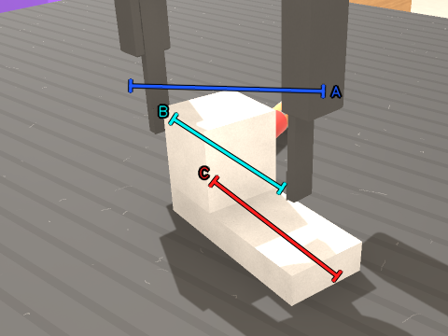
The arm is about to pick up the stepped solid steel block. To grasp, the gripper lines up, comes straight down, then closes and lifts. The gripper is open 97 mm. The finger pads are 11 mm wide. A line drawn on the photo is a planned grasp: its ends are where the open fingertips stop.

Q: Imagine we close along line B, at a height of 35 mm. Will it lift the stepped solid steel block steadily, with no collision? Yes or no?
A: Yes
